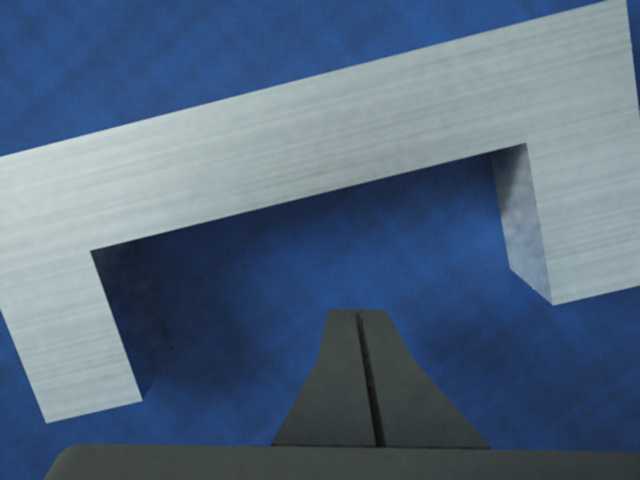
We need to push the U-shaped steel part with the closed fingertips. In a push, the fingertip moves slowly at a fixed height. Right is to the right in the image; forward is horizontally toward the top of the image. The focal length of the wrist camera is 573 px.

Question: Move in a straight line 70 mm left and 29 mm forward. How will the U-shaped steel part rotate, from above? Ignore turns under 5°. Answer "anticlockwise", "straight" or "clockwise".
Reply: clockwise

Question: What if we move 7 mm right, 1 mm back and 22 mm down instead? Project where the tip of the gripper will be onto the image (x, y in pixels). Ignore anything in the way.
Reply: (375, 308)

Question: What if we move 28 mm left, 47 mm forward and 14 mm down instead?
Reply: (237, 132)
